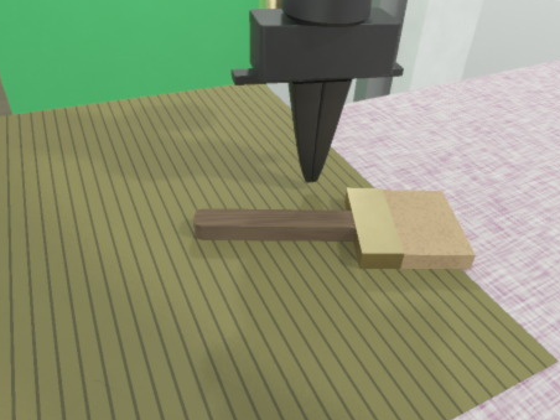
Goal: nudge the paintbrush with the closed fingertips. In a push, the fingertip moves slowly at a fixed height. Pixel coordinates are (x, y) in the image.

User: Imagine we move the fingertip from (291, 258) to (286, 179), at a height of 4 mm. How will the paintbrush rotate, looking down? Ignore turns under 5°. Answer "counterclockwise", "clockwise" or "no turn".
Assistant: clockwise
